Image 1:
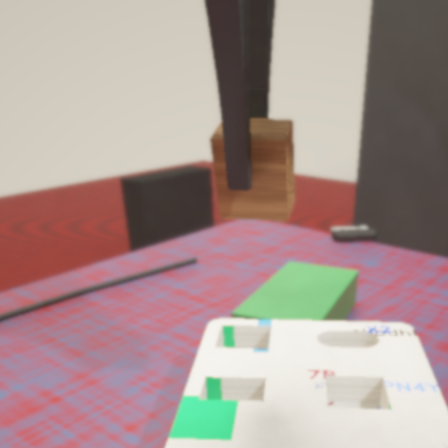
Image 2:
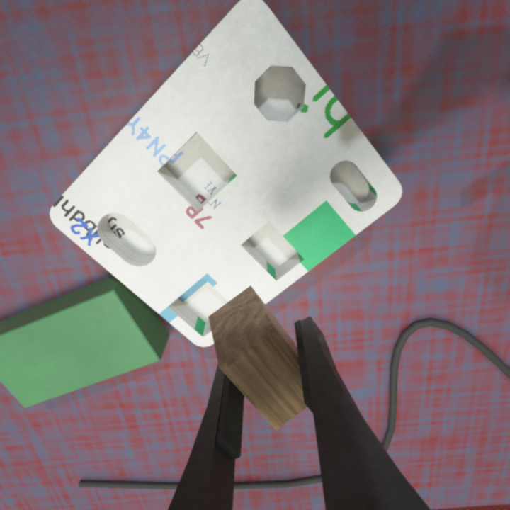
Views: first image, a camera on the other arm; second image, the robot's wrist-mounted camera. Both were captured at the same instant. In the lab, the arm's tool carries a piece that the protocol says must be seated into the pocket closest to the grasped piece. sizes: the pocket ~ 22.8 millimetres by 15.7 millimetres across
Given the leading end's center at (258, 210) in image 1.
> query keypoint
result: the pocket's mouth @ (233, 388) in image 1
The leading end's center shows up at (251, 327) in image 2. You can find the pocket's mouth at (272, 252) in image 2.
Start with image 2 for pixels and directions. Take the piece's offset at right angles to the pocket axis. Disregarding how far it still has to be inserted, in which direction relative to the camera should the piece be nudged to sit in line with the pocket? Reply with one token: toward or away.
away
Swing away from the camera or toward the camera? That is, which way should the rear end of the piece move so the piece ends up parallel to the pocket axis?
away
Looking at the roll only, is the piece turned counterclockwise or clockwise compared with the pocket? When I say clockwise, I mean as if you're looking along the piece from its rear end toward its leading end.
clockwise
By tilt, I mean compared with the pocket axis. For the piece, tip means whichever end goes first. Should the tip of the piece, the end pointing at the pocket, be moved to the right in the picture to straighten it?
Yes
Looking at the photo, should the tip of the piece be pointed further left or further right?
It should be pointed further right.
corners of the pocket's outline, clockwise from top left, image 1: (205, 376), (266, 377), (263, 401), (198, 399)
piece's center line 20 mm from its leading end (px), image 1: (253, 142)
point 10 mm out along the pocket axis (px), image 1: (232, 364)
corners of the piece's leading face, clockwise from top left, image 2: (212, 315), (249, 288), (288, 339), (253, 364)
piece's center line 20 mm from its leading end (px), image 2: (270, 371)
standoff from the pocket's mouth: 62.1 mm
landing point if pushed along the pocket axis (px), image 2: (254, 239)
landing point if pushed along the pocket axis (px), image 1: (260, 386)
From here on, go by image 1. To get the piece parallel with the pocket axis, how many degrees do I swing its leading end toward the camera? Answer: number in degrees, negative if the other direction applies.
14.3
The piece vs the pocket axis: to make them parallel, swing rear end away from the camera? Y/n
yes
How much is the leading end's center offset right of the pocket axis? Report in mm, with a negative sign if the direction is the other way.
9.7
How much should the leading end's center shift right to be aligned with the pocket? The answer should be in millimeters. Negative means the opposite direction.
-9.7
